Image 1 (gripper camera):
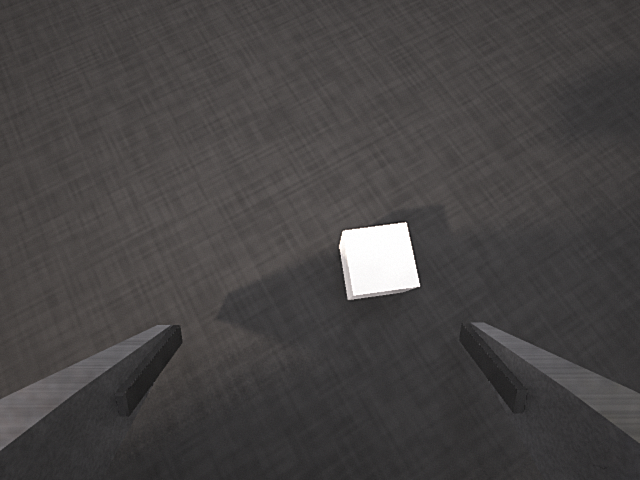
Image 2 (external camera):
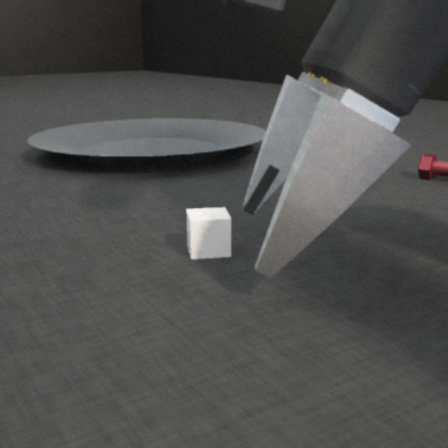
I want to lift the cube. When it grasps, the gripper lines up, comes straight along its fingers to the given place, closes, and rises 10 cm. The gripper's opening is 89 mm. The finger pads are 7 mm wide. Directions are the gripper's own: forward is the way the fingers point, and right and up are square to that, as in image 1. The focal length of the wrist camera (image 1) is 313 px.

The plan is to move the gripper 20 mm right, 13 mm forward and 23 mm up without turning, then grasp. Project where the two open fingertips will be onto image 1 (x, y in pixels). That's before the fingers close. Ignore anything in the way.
(249, 251) and (510, 249)

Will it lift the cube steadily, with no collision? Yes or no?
Yes

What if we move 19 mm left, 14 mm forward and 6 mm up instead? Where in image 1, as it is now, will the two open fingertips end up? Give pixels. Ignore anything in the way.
(144, 297) and (391, 296)
